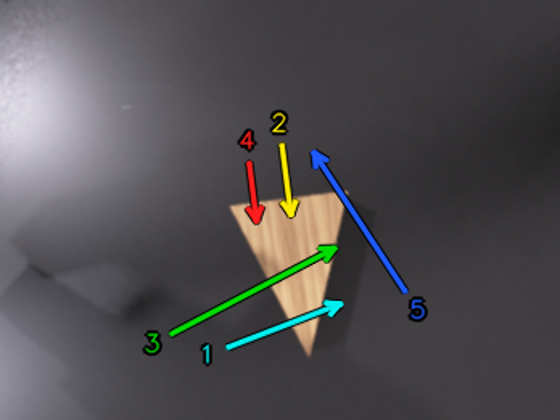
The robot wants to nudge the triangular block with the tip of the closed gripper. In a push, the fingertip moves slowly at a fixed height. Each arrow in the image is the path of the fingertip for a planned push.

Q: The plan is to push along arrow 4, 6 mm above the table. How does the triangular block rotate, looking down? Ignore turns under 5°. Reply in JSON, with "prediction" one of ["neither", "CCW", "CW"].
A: {"prediction": "CCW"}
